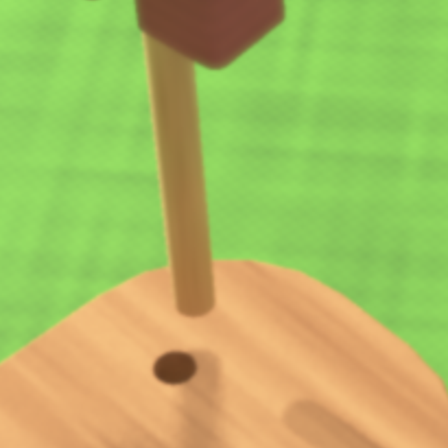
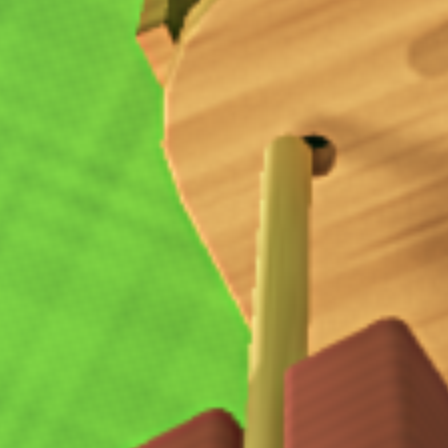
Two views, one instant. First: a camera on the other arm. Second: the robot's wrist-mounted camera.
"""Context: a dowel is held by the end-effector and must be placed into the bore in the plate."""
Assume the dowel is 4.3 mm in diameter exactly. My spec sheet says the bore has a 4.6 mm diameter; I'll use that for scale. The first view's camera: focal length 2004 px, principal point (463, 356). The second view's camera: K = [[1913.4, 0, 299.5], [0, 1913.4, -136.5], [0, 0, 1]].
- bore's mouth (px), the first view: (174, 367)
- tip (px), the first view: (194, 301)
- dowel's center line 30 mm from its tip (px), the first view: (171, 78)
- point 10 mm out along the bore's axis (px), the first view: (165, 303)
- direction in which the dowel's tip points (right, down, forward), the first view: [-0.03, 0.65, 0.76]
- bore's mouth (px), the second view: (313, 156)
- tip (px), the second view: (288, 156)
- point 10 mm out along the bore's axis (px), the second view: (313, 209)
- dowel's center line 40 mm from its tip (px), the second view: (277, 411)
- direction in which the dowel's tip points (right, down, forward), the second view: [0.01, -0.30, 0.95]
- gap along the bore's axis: 6.5 mm
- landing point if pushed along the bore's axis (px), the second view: (288, 124)
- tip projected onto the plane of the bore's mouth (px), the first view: (199, 342)
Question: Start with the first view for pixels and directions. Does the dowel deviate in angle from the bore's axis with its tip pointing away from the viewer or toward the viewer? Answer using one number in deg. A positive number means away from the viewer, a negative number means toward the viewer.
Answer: -1
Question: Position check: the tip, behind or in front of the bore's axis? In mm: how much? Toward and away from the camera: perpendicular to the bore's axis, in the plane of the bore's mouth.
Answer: behind, 2.9 mm
